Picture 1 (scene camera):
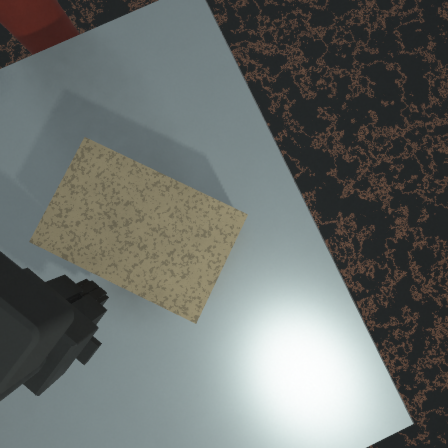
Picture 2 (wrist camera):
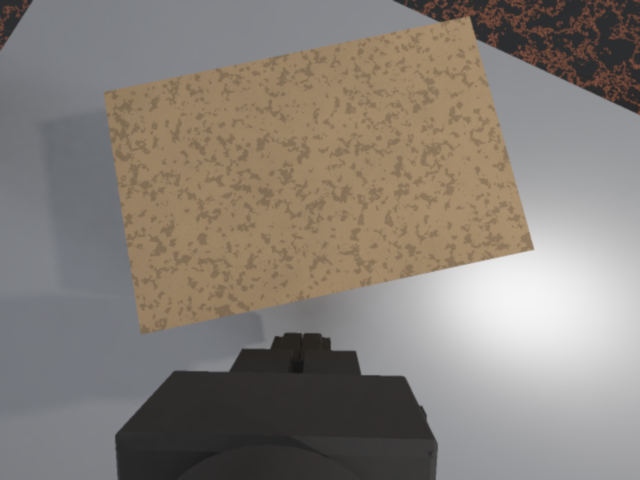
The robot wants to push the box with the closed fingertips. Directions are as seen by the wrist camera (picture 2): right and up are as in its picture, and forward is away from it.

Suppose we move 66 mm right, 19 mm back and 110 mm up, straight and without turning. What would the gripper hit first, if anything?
The box
